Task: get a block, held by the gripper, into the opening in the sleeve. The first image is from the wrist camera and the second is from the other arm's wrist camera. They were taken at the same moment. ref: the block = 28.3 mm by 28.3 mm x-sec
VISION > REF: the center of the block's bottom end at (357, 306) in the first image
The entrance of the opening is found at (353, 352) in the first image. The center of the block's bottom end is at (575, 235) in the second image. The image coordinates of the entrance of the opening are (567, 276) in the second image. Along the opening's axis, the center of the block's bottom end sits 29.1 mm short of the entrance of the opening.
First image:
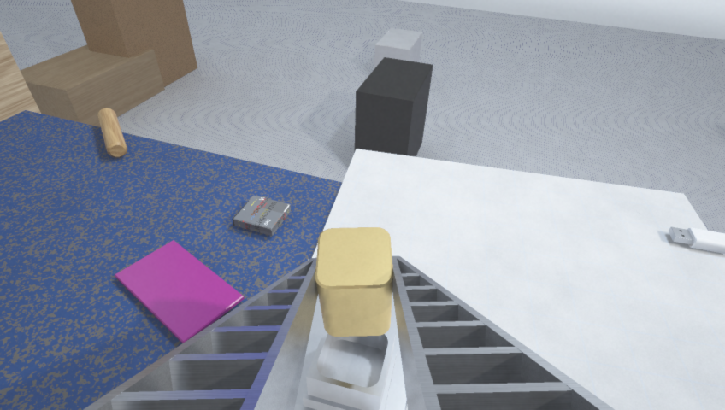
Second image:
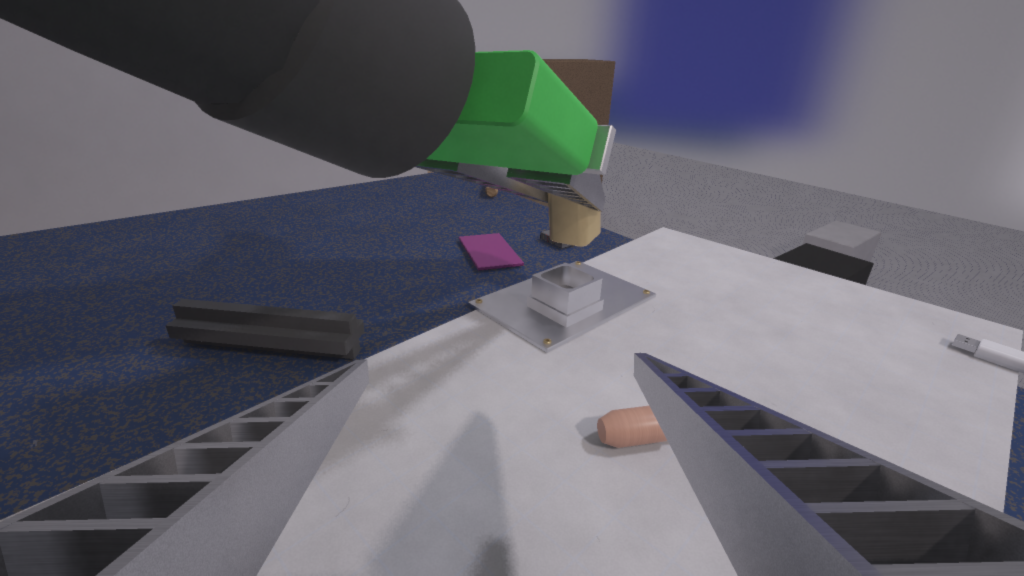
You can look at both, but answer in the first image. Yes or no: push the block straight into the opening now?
No. Tilt the block's top 3° right and 7° farther from the camera, pivoting on its lower end. Twist it 15° clockwise, as seen from its top. Move the block 1 mm left and 5 mm closer to the camera. Then push it straight in.
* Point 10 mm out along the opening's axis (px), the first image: (353, 340)
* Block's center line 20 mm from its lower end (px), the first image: (355, 281)
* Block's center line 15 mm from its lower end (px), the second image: (574, 215)
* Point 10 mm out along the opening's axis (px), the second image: (568, 263)
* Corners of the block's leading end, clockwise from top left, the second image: (548, 240), (566, 225), (601, 231), (584, 247)
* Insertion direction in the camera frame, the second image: [-0.03, 0.89, 0.45]
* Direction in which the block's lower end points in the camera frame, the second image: [0.08, 0.86, 0.51]
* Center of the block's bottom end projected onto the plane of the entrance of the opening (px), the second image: (571, 274)
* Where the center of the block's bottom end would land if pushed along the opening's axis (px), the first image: (355, 343)

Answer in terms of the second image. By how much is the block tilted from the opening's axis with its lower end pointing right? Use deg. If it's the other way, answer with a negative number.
+6
